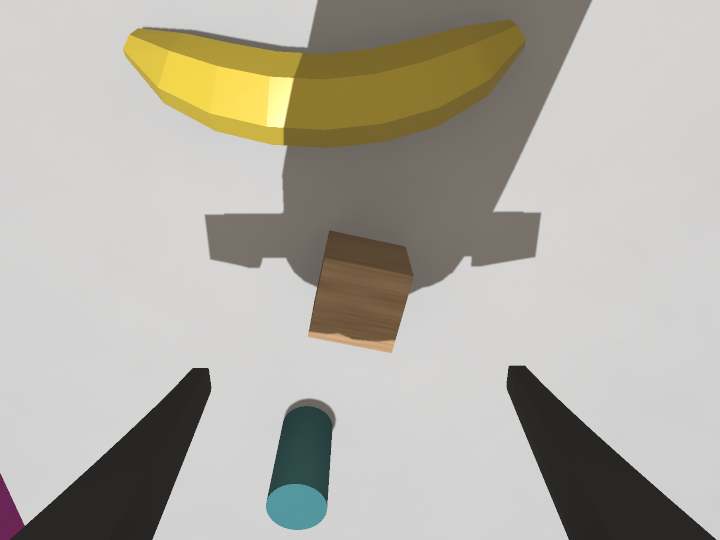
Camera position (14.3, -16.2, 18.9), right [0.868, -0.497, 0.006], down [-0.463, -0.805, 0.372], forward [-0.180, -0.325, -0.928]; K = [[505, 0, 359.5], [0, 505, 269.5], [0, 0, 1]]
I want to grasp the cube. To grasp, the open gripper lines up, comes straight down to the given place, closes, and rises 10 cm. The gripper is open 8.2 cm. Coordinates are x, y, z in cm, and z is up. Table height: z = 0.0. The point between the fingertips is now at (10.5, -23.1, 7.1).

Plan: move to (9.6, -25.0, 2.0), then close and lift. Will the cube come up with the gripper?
No
